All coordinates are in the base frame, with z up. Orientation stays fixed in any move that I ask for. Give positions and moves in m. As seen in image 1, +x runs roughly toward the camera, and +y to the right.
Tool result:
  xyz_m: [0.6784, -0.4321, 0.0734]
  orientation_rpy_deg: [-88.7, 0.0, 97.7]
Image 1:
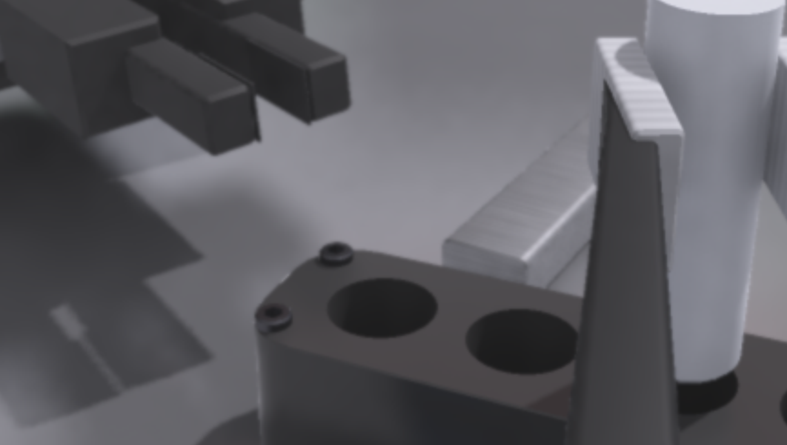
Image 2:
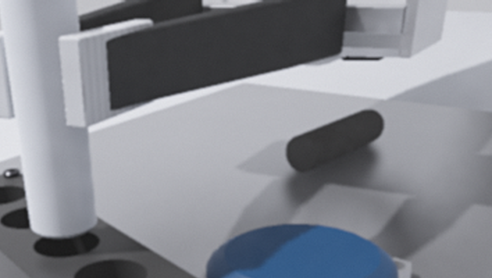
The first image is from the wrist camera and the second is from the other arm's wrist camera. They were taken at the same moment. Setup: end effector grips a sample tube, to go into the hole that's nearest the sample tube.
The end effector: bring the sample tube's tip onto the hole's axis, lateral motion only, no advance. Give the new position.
[0.6783, -0.4321, 0.0734]
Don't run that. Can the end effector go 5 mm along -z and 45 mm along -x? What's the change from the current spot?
[-0.0450, 0.0000, -0.0050]
